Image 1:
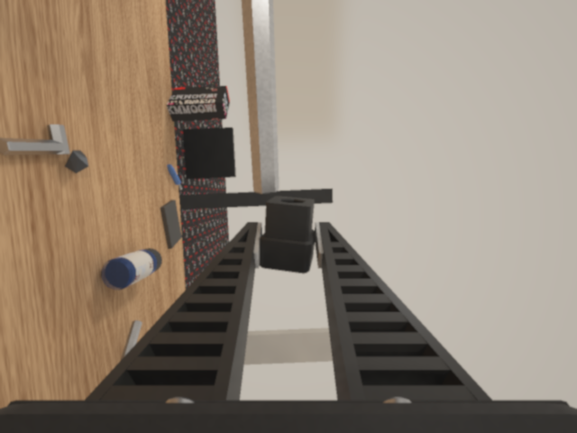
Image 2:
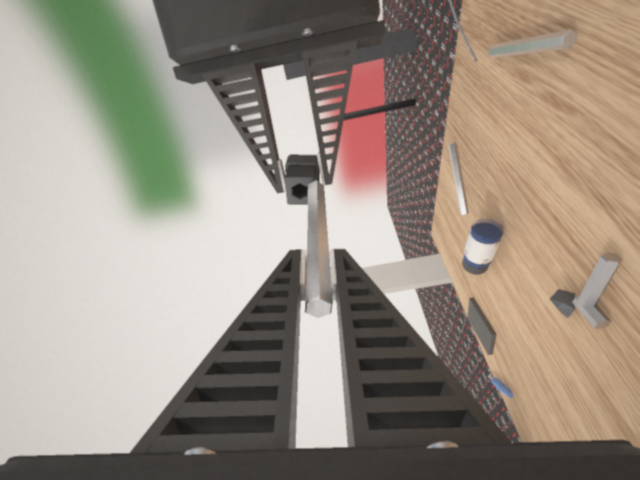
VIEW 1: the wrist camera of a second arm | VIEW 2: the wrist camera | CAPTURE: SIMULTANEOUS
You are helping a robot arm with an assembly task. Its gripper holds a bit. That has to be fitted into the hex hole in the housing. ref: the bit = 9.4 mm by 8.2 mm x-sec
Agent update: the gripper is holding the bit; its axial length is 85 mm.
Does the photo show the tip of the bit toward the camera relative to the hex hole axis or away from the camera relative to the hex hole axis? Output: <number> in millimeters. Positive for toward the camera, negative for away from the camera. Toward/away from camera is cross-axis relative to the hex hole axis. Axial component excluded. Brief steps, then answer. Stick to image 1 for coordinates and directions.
Image 1: tip at (266, 191), hex hole at (291, 200)
Image 2: tip at (316, 188), hex hole at (300, 191)
Let g be the gap along the axis, d the offset away from image 1's camera, and s the offset to the right in image 1
s ≈ -9.4 mm
In image 1 it looks 2.7 mm out along the axis: 0.99 g + 0.16 d + 0.01 s = 2.7
In image 2 it looks -3.1 mm out along the axis: 0.55 g + 0.77 d + 0.32 s = -3.1
Solving: g = 3.2 mm, d = -2.4 mm
Answer: +2.4
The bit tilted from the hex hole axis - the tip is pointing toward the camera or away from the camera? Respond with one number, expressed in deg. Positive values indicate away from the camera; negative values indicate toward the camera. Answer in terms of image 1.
+7
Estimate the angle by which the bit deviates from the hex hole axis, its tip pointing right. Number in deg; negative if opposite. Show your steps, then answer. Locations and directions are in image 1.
Tip at (266, 191)
50 mm back along its center line: (258, 29)
If it were straight, that would be at (274, 36)
The difference has a component of 14.7 px left
At about 3.23 px/mm, that's 14.7 / 3.23 = 4.6 mm
Its tail end leans asin(4.6 / 50) = 5° that way, so its tip points right
Answer: +5
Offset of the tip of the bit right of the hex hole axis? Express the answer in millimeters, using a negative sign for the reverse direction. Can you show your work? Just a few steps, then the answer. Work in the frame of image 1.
Tip at (266, 191), hex hole at (291, 200)
Gap along the axis ≈ 3.2 mm
Pushed straight in, it lands at (266, 200)
Its miss has a component of 25.8 px left
Scale that way ≈ 2.73 px/mm
Offset = 25.8 / 2.73 = 9.5 mm
Answer: -9.5
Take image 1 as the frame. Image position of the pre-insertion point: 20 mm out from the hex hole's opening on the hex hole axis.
(295, 145)
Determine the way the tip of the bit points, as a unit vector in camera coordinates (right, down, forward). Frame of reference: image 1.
[0.02, 0.94, 0.33]
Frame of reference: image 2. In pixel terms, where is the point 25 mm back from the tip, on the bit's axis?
(316, 211)
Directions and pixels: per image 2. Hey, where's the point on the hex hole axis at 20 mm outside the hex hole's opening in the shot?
(296, 214)
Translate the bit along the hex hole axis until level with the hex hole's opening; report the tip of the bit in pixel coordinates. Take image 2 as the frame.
(316, 185)
